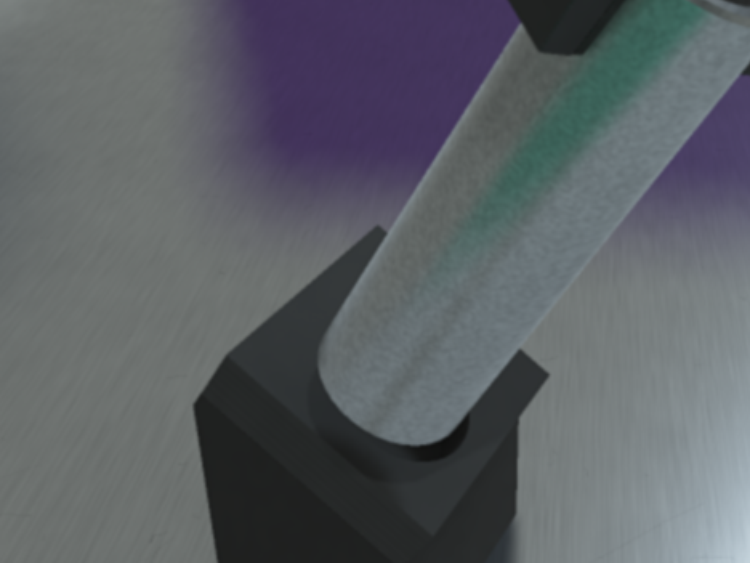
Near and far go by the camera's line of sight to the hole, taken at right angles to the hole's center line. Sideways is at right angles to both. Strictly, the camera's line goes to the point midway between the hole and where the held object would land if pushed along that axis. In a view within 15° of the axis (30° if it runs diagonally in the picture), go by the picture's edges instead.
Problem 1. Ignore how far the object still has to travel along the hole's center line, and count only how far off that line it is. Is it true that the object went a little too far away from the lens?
No
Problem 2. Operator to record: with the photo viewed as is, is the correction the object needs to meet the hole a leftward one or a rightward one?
Rightward
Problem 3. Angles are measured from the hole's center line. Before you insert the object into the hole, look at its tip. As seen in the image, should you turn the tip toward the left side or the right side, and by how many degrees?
The left side, 3 degrees
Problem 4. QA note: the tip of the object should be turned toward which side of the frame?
Left
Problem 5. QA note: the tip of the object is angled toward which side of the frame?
Right
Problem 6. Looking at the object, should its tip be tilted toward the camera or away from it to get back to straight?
away
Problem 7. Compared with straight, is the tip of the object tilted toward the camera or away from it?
The tip is tilted 2° toward the camera.
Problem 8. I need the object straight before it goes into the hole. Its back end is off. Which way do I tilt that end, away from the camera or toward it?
Toward the camera.
